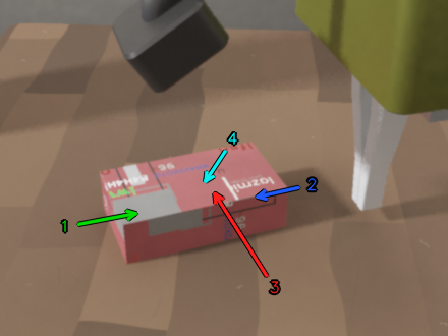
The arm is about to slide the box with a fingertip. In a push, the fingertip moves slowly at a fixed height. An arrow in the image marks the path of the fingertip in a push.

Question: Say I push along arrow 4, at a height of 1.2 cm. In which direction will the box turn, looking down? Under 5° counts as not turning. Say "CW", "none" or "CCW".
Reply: CW
